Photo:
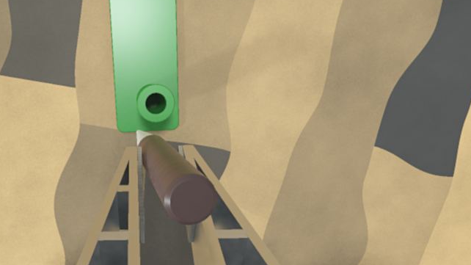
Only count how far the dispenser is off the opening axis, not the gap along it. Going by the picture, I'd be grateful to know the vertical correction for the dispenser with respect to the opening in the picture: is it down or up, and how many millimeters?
Up, 12.7 mm

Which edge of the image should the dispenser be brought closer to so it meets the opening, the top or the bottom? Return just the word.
top

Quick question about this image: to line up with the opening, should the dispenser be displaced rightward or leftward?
It should be displaced rightward.

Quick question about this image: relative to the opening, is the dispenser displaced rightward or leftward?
It's displaced leftward.

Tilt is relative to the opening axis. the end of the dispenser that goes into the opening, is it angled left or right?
left
